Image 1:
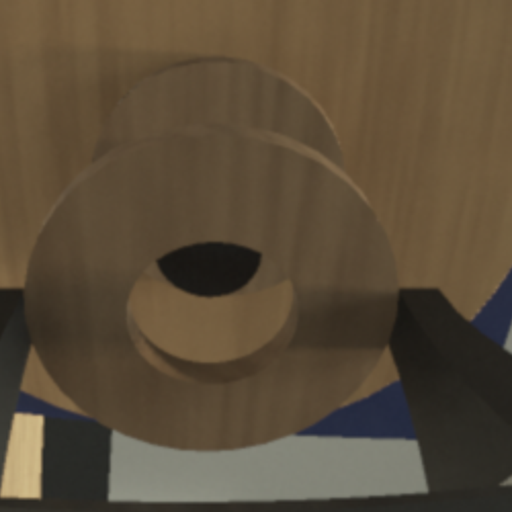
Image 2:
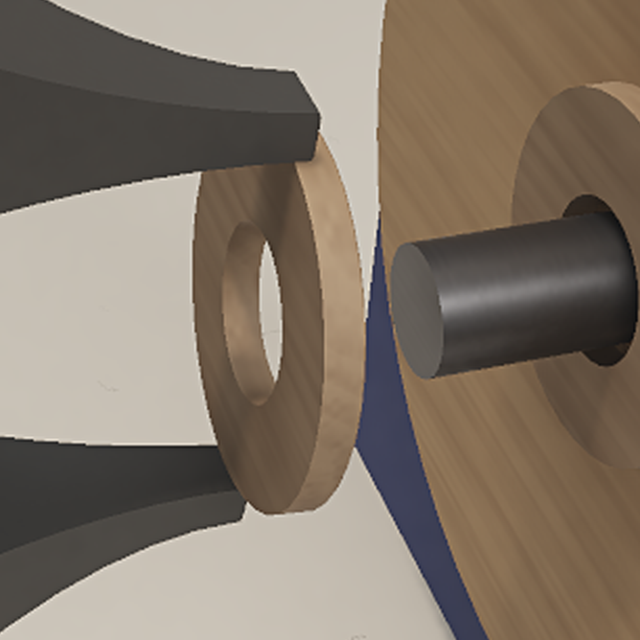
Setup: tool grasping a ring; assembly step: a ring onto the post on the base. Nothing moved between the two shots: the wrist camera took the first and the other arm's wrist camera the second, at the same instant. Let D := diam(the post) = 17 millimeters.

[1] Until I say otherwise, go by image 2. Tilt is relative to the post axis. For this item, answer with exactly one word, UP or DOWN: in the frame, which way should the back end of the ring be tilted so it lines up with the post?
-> DOWN

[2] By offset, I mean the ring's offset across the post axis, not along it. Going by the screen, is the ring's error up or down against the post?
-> The error is up on the screen.

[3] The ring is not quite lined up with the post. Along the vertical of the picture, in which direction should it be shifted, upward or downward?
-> Downward

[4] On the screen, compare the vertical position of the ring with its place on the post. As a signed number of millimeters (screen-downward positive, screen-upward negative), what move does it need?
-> +3 mm

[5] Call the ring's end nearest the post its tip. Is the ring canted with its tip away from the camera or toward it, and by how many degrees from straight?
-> Tip away from the camera, 3°

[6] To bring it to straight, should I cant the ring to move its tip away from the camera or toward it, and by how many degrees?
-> Tip toward the camera, 3°
